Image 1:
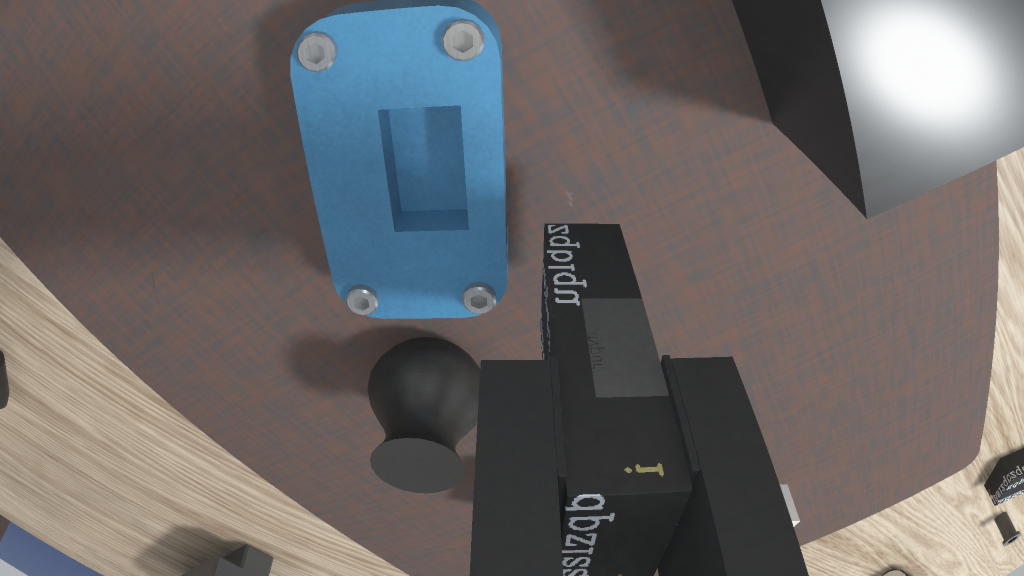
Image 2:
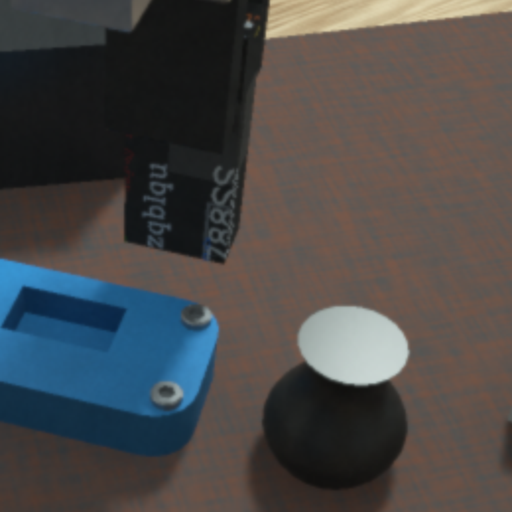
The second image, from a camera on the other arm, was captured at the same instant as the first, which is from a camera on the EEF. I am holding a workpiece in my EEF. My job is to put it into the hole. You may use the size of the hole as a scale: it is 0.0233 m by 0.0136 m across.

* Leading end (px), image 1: (577, 278)
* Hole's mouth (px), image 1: (425, 172)
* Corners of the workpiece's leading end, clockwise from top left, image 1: (544, 222), (619, 223), (606, 326), (540, 326)
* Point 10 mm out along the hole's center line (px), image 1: (416, 199)
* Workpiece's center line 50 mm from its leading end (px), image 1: (614, 535)
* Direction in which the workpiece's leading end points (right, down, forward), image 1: [0.00, -0.59, 0.80]
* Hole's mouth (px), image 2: (64, 318)
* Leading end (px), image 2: (181, 235)
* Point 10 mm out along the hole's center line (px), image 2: (62, 281)
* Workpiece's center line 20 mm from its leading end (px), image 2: (187, 157)
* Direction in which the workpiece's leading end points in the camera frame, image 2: [-0.03, 0.63, 0.77]
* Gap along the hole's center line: 6.3 mm
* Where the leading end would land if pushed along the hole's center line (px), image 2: (180, 257)
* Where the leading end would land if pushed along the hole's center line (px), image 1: (574, 258)
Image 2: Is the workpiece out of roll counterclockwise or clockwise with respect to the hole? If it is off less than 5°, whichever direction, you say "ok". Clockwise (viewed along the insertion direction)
ok
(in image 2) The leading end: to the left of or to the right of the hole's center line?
Right
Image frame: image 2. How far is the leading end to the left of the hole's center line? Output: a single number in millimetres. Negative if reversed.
-24.7
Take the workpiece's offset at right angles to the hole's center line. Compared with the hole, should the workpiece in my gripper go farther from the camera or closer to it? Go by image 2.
It should go closer to the camera.
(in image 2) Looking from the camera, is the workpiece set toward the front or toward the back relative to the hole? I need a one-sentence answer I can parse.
It is set toward the back.
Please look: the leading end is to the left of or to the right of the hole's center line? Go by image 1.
Right
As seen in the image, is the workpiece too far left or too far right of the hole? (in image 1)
Too far right
